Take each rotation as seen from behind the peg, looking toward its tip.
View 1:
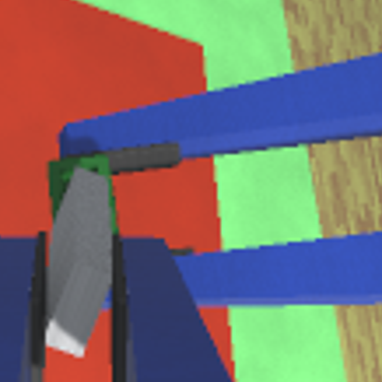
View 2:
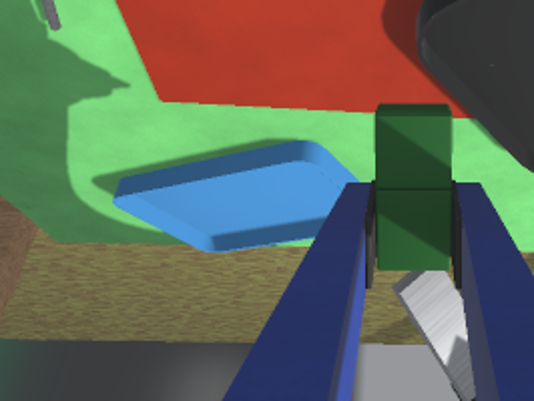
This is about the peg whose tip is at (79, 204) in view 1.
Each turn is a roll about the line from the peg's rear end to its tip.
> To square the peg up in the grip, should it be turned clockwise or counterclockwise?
counterclockwise
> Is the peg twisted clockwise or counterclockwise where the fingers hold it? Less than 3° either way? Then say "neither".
clockwise
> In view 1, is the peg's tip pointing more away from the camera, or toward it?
away
